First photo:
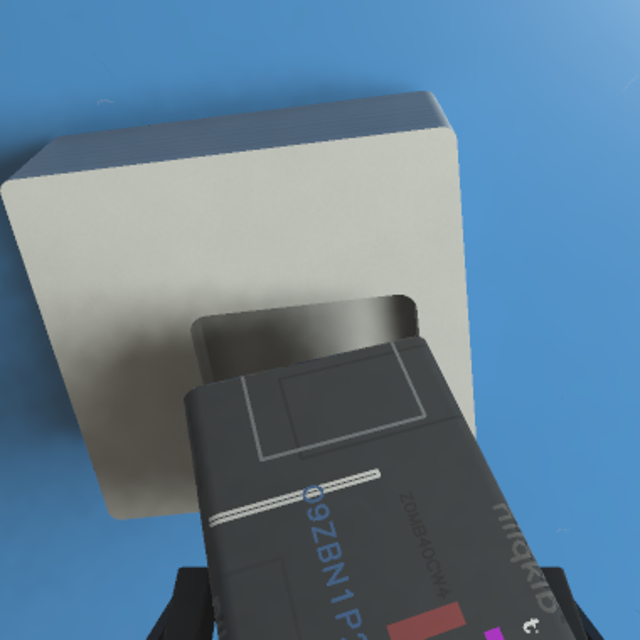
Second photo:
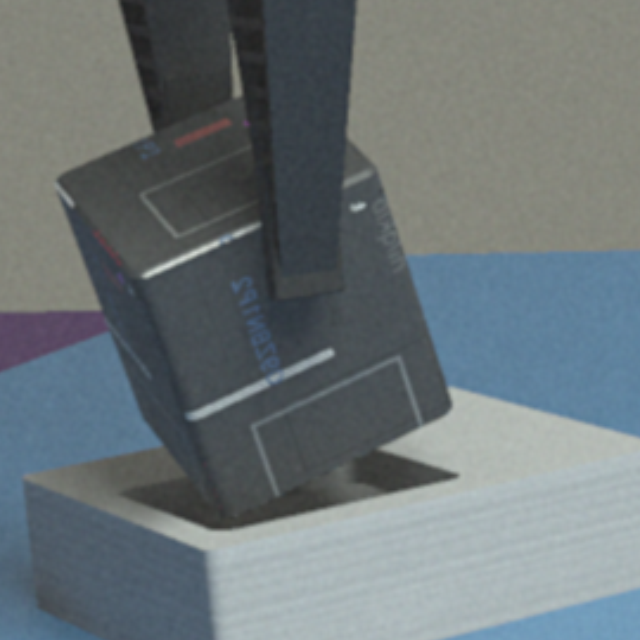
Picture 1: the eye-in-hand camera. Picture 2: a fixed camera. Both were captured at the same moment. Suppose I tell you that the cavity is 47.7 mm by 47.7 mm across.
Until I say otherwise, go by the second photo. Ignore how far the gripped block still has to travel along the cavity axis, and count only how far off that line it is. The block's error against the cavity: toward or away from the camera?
Away

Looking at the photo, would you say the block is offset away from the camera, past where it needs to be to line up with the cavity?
Yes

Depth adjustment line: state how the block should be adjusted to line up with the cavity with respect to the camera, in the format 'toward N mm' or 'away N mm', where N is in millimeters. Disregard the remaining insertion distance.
toward 2.5 mm

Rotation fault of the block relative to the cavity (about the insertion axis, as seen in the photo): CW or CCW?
CW

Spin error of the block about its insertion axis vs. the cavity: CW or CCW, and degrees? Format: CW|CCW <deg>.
CW 7.4

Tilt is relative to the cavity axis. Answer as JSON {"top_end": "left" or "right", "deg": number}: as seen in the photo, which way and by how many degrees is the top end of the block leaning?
{"top_end": "left", "deg": 10.9}

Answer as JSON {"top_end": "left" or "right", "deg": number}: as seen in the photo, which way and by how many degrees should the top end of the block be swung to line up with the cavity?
{"top_end": "right", "deg": 10.9}

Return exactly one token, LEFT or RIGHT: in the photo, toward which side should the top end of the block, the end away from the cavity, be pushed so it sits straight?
RIGHT

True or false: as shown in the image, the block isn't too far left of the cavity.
True

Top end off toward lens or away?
toward
